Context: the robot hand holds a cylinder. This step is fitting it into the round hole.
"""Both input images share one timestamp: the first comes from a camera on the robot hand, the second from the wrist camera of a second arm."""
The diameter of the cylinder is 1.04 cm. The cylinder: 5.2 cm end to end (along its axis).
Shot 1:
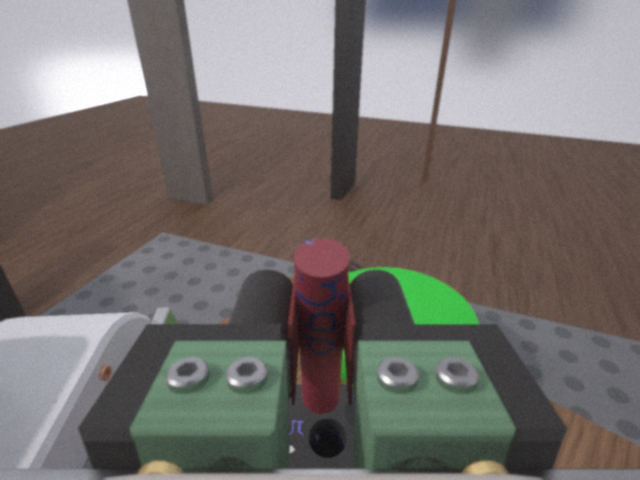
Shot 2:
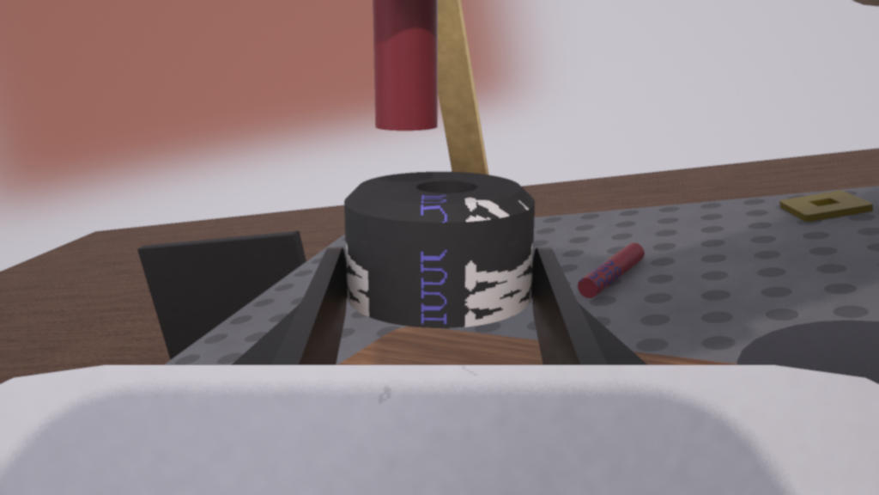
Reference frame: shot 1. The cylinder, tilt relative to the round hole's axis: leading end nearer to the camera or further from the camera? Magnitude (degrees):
0°
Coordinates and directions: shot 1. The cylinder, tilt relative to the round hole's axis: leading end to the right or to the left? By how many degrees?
0°
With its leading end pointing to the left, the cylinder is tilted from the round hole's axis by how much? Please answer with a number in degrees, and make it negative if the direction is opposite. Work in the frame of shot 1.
0
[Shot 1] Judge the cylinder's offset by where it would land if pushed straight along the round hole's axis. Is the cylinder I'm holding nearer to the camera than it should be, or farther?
It's farther than it should be.
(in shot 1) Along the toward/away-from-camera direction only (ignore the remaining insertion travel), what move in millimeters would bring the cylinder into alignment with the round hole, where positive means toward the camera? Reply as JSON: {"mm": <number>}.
{"mm": 6.8}
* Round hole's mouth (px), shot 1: (327, 437)
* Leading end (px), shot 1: (321, 395)
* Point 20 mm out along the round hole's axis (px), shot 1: (328, 403)
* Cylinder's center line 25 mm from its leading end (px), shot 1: (321, 342)
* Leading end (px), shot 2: (406, 126)
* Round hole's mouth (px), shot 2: (446, 186)
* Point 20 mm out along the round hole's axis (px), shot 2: (447, 68)
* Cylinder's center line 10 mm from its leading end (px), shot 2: (405, 65)
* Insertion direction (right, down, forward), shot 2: [0.00, 0.96, 0.27]
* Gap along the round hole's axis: 10.6 mm
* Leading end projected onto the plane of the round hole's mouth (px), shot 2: (407, 189)
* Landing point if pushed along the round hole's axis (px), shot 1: (321, 413)
